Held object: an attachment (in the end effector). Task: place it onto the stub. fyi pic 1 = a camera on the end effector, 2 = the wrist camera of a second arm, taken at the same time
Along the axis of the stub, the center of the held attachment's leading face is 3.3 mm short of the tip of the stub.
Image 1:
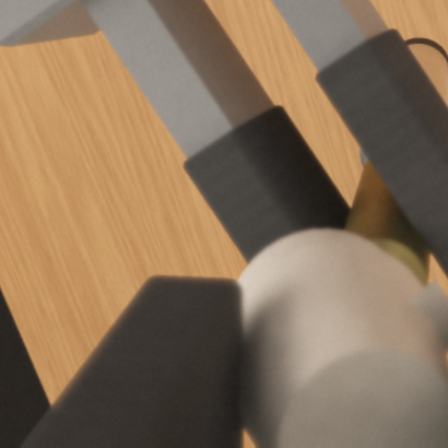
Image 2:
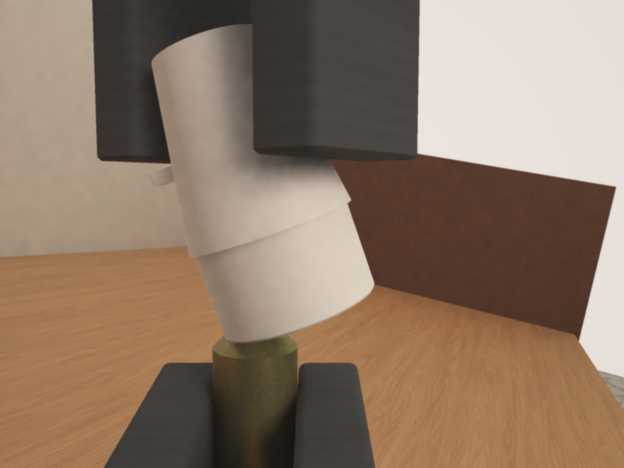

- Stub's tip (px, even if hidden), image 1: (377, 293)
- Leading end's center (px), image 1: (319, 321)
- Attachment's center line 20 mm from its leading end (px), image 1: (345, 381)
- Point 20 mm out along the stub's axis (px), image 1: (358, 392)
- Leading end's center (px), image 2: (299, 309)
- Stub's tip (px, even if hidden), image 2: (255, 331)
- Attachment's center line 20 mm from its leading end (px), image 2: (246, 160)
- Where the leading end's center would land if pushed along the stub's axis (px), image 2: (299, 334)
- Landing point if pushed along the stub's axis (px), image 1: (324, 307)

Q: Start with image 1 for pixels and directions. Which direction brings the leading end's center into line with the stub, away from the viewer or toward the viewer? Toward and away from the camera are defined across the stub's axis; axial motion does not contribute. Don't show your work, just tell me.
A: Toward

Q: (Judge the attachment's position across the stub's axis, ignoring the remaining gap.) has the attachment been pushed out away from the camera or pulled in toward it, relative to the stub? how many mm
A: pushed out away from the camera, 3 mm

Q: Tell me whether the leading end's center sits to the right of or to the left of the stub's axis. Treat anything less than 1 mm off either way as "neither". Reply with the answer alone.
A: Left

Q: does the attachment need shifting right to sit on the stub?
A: yes

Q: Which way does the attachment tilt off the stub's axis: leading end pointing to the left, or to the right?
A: Left

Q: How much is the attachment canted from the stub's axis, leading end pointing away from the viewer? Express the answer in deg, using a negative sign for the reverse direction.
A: +15

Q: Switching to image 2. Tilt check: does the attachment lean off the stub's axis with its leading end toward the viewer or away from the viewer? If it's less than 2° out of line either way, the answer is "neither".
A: neither
